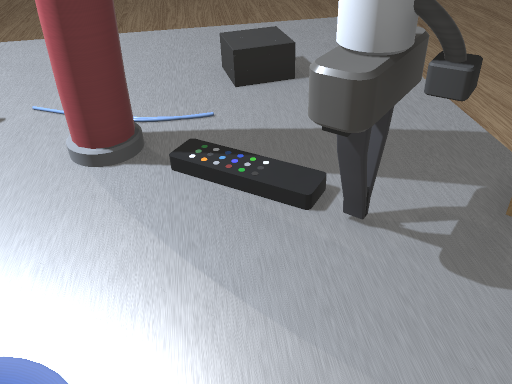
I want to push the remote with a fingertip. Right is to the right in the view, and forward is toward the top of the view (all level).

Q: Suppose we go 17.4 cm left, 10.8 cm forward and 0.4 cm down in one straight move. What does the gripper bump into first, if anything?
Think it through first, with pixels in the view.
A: Path of the gripper's tip: (355, 212) to (186, 162)
Height above the table: 0.7 cm to 0.3 cm
After 3.3 cm, a finger hits the remote at (312, 192).
Answer: The remote
